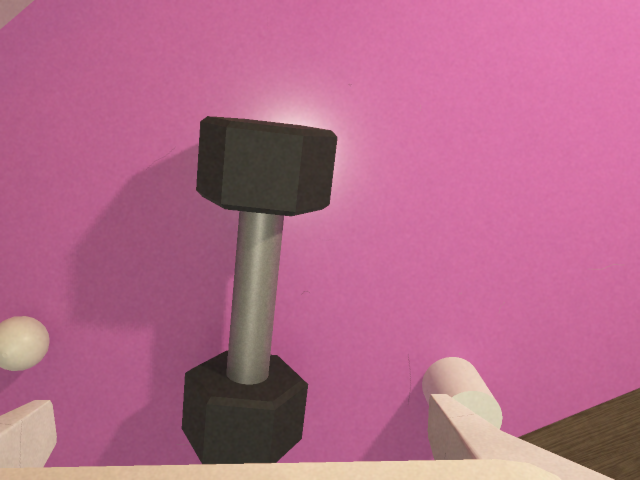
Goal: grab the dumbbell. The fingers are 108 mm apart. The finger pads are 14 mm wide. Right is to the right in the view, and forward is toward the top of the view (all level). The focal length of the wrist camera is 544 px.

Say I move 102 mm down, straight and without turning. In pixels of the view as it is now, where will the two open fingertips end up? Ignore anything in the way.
(151, 300) and (381, 297)

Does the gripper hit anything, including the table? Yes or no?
No
